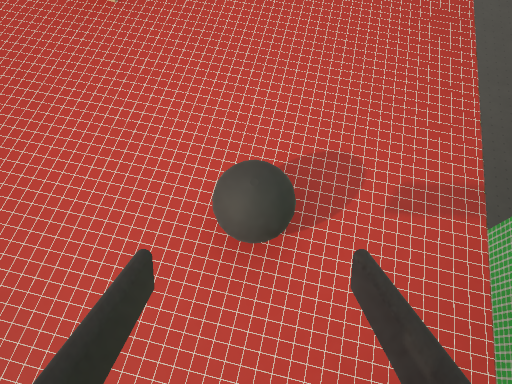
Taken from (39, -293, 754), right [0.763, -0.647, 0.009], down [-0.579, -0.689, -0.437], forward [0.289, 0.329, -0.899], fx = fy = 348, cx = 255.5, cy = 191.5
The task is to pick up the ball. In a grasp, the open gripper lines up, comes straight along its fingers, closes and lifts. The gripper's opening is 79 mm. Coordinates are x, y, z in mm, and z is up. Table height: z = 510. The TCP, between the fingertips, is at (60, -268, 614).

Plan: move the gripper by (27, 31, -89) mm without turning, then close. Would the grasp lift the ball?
No
